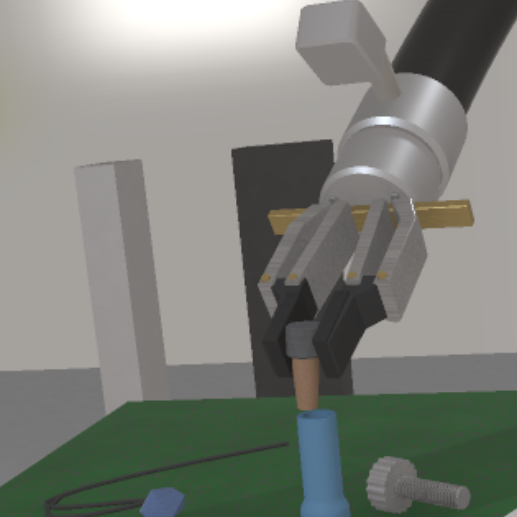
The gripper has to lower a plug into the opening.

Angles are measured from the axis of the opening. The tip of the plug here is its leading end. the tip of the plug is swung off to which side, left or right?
left
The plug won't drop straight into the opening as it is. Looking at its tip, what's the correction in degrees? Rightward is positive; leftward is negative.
+3°
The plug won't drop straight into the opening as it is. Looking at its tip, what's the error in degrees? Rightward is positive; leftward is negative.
-3°
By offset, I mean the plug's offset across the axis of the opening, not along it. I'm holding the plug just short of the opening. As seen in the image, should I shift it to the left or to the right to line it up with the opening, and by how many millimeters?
To the right, 3.8 mm
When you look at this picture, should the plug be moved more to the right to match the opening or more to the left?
right
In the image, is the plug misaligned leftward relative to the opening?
Yes
